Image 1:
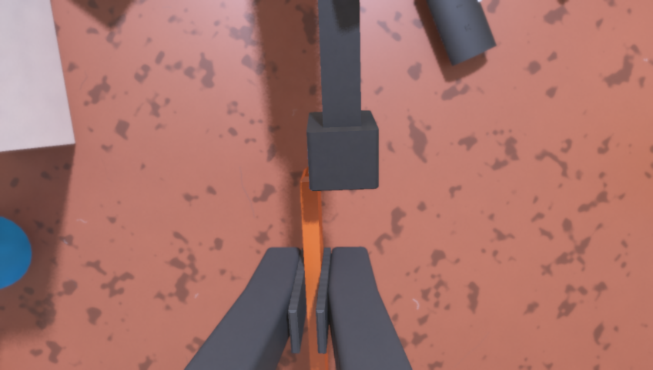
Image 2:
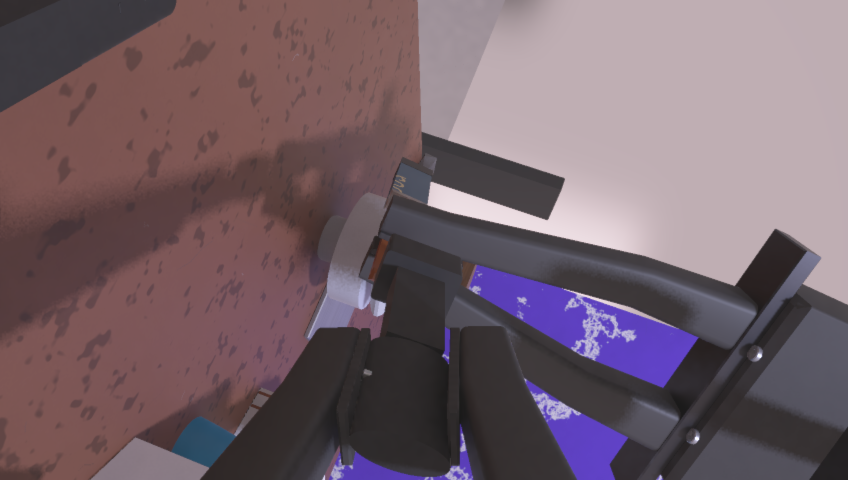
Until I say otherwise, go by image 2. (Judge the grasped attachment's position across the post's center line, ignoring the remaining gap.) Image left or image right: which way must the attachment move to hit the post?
Image left
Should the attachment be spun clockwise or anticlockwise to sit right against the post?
clockwise
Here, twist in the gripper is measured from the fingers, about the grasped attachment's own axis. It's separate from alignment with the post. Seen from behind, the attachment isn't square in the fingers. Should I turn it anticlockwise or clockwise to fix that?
anticlockwise
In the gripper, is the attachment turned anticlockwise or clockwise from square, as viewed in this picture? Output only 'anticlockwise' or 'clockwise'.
clockwise
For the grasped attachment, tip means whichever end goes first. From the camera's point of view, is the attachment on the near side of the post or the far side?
The near side.
